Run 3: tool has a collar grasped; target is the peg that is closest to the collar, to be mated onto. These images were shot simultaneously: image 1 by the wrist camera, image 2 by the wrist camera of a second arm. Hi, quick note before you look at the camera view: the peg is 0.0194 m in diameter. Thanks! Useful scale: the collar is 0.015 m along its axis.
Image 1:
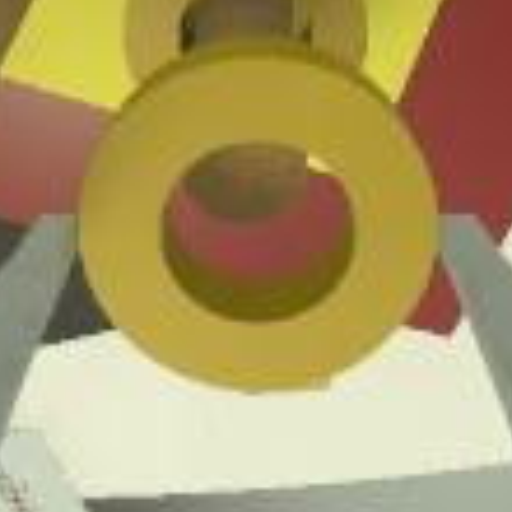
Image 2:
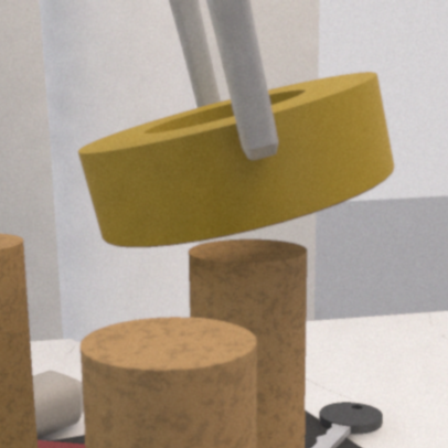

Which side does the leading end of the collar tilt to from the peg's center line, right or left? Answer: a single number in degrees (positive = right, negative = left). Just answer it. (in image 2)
13
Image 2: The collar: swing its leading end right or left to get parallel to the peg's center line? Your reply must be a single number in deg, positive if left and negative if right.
13
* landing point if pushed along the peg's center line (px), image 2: (244, 247)
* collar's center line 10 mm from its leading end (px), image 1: (258, 222)
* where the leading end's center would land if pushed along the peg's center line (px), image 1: (257, 170)
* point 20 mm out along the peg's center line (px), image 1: (243, 246)
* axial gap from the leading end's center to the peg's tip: 7.8 mm
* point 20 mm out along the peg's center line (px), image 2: (247, 125)
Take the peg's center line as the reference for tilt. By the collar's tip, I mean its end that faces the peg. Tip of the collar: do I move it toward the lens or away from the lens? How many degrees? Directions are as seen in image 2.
Toward the lens, 2°
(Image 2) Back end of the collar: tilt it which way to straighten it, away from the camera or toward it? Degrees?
Away from the camera, 2°
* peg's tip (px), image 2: (247, 250)
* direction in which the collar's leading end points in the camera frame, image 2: [0.25, 0.93, 0.26]
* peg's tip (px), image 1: (243, 171)
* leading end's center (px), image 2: (244, 200)
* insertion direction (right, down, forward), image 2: [0.03, 0.97, 0.25]
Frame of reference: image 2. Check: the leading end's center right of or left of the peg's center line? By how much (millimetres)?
left, 0.4 mm
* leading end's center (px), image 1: (258, 198)
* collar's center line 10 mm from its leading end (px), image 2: (230, 140)
